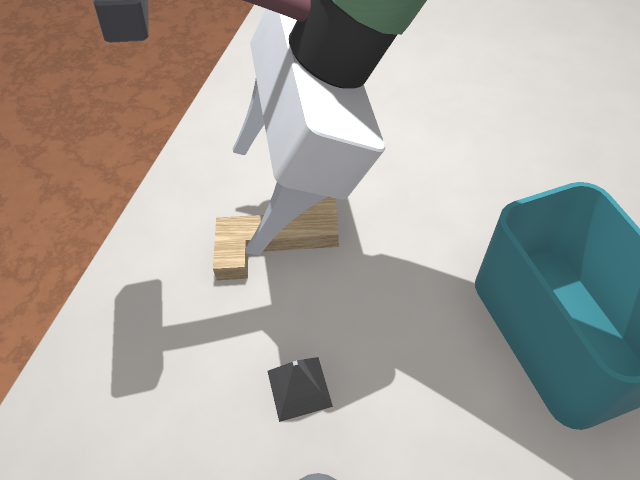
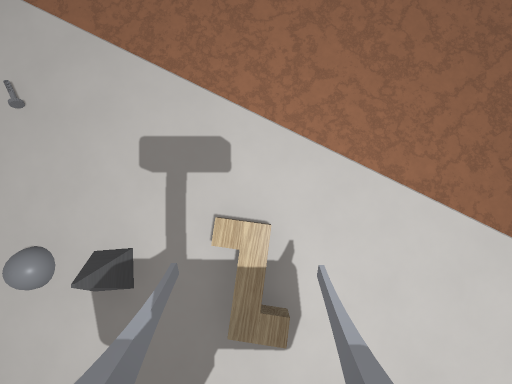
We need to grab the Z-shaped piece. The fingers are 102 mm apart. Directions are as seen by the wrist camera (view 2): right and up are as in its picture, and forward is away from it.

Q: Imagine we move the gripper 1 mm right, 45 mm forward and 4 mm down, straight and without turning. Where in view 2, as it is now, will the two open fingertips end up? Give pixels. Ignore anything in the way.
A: (196, 255) and (305, 256)

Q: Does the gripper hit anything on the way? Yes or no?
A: No

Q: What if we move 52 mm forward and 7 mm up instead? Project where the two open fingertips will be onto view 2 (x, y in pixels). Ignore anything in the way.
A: (197, 241) and (302, 242)

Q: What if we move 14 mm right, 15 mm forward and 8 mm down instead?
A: (202, 270) and (330, 272)

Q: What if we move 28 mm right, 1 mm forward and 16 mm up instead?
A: (216, 245) and (355, 246)

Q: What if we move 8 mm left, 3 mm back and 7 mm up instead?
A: (165, 259) and (307, 261)
